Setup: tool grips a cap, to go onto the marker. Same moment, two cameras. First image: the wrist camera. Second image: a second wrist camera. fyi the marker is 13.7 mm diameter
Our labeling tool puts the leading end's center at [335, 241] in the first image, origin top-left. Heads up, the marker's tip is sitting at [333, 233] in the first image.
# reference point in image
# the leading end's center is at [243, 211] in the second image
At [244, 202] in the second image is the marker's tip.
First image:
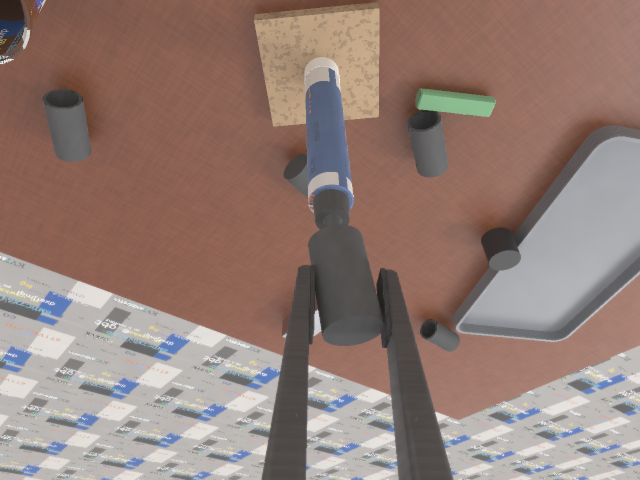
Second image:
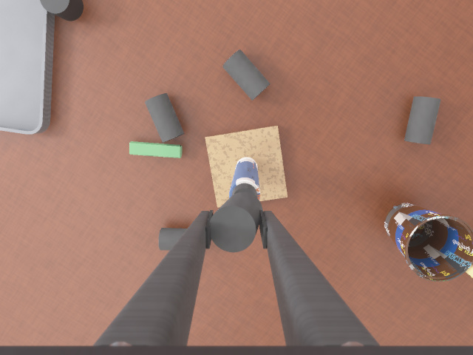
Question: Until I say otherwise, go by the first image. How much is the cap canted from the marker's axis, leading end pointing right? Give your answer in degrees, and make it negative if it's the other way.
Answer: -6
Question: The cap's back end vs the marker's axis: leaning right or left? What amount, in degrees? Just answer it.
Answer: 6° right
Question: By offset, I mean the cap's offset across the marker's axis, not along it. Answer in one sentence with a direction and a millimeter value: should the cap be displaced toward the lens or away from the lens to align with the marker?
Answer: It should be displaced 2.4 mm away from the lens.
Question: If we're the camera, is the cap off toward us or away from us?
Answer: toward us
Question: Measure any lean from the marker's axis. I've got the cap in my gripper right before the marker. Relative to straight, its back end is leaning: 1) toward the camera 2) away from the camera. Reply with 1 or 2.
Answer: 2
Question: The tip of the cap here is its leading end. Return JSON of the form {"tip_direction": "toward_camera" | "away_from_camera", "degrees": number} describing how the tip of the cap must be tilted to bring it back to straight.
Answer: {"tip_direction": "away_from_camera", "degrees": 5}
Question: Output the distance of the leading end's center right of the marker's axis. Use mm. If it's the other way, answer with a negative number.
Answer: 0.5
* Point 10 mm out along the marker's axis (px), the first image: [334, 255]
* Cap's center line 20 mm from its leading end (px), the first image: [345, 291]
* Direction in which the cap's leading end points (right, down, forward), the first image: [-0.14, -0.78, 0.61]
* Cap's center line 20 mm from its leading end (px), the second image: [237, 220]
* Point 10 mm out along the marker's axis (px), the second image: [243, 208]
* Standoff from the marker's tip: 6.1 mm
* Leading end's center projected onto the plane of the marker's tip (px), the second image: [243, 207]
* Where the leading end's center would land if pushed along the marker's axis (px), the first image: [334, 228]
